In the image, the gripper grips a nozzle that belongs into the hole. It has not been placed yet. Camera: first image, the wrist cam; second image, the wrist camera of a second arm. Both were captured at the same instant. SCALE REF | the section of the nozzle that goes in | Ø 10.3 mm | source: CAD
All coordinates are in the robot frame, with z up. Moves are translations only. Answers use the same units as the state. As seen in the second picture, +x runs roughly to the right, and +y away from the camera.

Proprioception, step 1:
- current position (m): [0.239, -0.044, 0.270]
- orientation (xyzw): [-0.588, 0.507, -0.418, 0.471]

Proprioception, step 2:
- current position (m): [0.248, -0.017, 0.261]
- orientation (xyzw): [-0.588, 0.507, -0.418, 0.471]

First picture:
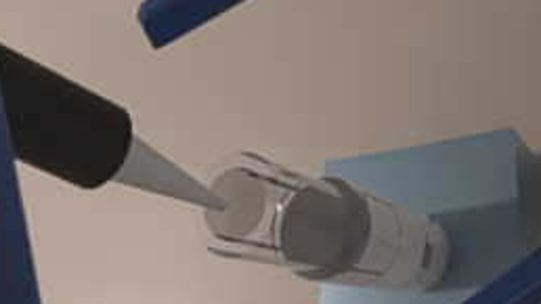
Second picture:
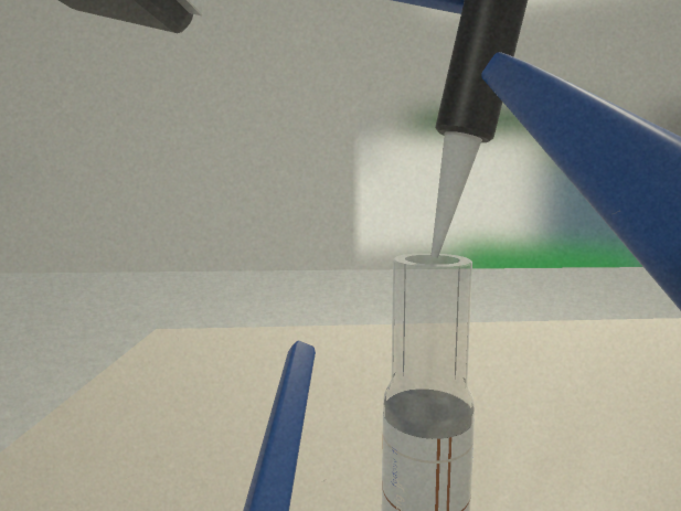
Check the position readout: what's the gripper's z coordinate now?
0.261 m
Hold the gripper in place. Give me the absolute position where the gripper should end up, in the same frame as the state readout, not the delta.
[0.248, -0.017, 0.261]
